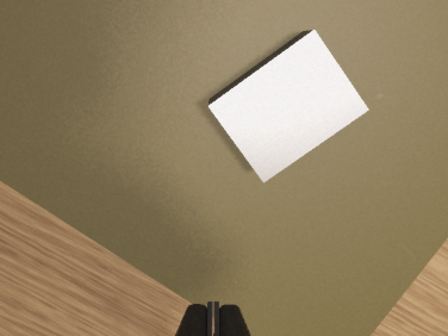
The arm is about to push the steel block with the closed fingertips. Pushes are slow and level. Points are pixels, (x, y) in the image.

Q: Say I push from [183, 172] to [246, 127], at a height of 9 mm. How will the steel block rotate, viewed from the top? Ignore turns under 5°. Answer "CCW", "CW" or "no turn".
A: no turn
